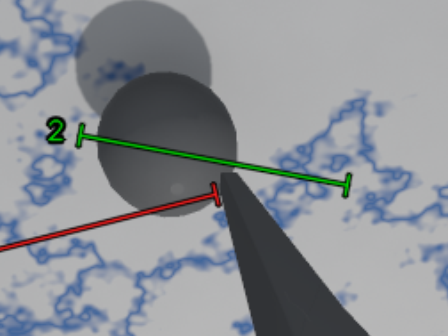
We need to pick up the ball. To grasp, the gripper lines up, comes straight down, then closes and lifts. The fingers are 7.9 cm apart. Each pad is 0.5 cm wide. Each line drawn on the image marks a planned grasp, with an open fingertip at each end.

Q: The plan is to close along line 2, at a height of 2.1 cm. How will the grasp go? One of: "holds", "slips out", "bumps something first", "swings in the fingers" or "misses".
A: holds
